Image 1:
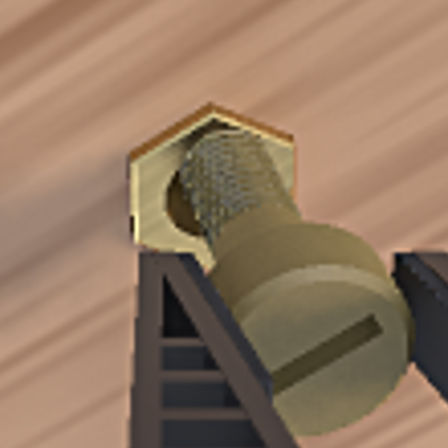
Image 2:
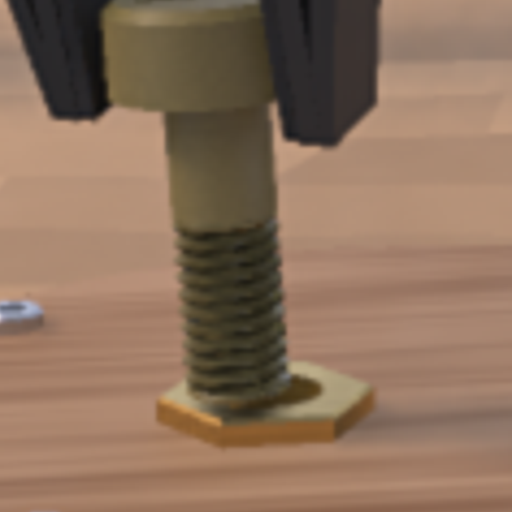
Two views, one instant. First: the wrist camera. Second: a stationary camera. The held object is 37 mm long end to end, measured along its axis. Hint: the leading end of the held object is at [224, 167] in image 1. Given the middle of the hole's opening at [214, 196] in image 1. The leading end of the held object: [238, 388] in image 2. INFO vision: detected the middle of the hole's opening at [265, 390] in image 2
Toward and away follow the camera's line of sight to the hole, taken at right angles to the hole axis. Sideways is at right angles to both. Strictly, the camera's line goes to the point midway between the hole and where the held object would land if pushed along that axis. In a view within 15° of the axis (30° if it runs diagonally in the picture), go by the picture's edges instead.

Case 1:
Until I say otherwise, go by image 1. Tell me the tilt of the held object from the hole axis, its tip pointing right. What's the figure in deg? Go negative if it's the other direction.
-3

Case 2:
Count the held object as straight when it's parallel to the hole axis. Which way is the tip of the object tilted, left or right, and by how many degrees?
Left, 3 degrees

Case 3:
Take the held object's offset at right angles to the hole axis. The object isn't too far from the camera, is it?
No, it isn't.

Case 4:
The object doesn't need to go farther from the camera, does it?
Yes, it does.
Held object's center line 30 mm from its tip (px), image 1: [295, 318]
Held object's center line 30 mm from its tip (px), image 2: [213, 71]
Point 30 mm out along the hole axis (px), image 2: [257, 75]
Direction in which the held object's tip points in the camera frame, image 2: [0.10, 0.95, 0.31]
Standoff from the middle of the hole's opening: 1.3 mm
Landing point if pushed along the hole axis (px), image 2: [238, 402]
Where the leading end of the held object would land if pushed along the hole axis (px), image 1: [222, 162]
